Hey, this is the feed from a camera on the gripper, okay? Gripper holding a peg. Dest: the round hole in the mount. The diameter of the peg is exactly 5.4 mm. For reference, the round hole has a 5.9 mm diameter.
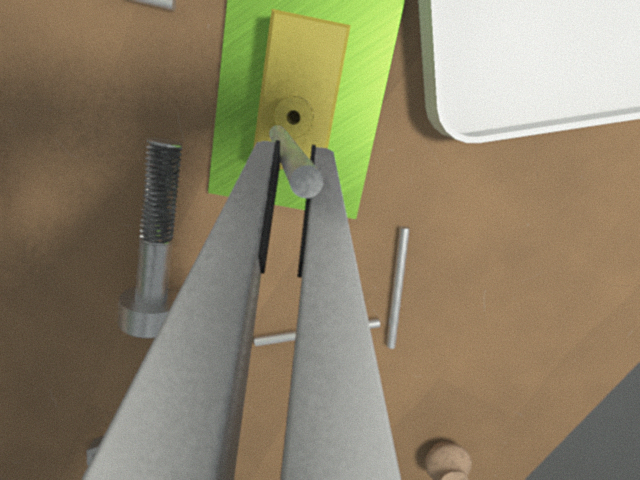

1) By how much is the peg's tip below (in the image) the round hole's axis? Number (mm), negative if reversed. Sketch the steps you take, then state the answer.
Tip at (277, 134), round hole at (293, 117)
Gap along the axis ≈ 43.3 mm
Pushed straight in, it lands at (287, 124)
Its miss has a component of 6.9 px down in the image
Scale that way ≈ 2.52 px/mm
Offset = 6.9 / 2.52 = 2.7 mm
Answer: 2.7
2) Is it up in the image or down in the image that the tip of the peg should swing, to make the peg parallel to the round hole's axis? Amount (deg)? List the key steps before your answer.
Tip at (277, 134)
50 mm back along its center line: (293, 159)
If it were straight, that would be at (256, 156)
The difference has a component of 4.1 px down in the image
At about 4.9 px/mm, that's 4.1 / 4.9 = 0.8 mm
Its tail end leans asin(0.8 / 50) = 1° that way, so its tip points up in the image
Answer: Down, 1°
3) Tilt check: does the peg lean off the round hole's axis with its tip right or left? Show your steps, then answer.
Tip at (277, 134)
50 mm back along its center line: (293, 159)
If it were straight, that would be at (256, 156)
The difference has a component of 37.0 px right
At about 4.86 px/mm, that's 37.0 / 4.86 = 7.6 mm
Its tail end leans asin(7.6 / 50) = 9° that way, so its tip points left
Answer: Left
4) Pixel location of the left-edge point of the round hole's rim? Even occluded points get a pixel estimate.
(286, 117)
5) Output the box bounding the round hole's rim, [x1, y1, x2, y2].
[286, 109, 300, 125]
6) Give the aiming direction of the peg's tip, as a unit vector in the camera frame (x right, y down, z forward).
[-0.16, -0.34, 0.93]
